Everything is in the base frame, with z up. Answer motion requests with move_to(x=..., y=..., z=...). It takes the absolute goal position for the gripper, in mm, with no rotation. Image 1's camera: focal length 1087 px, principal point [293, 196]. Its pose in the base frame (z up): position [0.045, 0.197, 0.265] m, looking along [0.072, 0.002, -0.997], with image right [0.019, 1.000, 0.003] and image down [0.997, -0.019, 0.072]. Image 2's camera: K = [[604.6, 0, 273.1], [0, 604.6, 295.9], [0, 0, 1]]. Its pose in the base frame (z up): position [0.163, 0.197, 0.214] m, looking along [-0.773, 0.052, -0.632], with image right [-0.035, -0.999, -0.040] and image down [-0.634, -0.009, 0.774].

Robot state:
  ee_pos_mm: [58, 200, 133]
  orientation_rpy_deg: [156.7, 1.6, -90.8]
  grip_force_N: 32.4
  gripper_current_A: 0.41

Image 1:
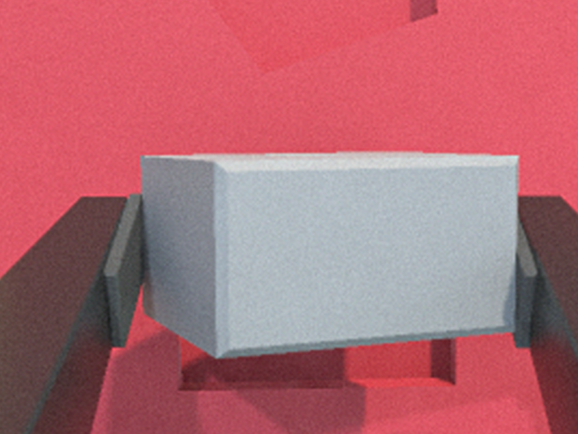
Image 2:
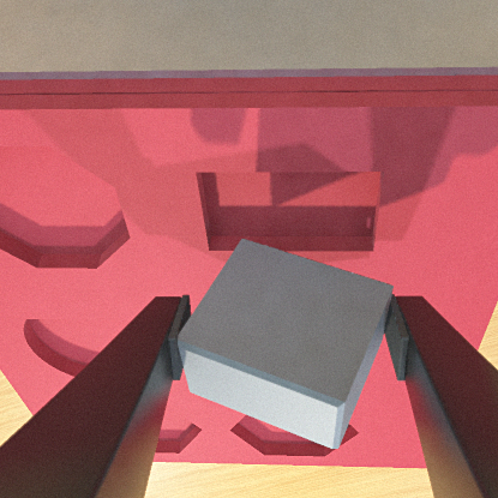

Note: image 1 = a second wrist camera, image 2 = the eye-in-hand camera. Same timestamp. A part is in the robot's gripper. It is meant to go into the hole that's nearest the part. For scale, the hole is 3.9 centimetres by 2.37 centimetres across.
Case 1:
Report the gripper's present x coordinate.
58

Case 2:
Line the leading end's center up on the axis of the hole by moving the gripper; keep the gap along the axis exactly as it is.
move_to(x=70, y=206, z=133)
